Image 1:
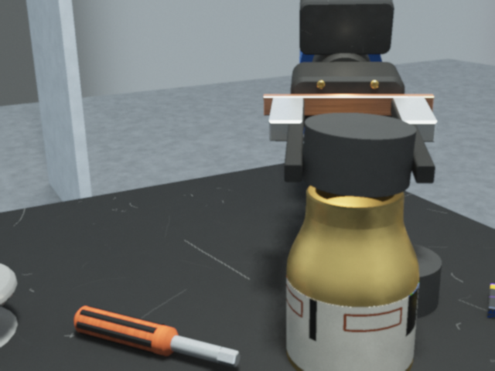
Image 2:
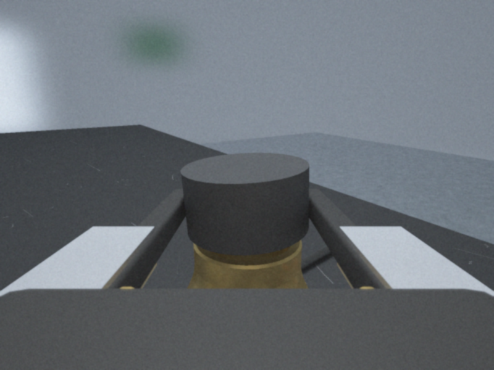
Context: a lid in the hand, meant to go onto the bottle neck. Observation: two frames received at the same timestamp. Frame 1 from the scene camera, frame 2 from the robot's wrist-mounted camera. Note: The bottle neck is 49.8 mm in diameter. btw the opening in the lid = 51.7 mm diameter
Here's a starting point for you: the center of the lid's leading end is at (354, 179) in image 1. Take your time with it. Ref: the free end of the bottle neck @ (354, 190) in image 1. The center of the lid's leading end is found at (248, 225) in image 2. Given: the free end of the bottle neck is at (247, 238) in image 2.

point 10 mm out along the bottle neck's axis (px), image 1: (355, 172)
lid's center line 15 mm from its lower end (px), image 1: (357, 150)
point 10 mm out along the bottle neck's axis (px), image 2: (247, 218)
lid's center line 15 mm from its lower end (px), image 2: (246, 194)
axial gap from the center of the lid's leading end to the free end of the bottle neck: 6.3 mm
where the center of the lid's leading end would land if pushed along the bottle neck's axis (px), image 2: (248, 238)
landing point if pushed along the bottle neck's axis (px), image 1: (354, 190)
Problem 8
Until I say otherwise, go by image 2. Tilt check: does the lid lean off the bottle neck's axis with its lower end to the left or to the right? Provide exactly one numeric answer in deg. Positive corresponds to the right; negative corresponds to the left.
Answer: 2.9
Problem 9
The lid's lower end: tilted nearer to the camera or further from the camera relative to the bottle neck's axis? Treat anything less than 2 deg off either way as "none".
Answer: none
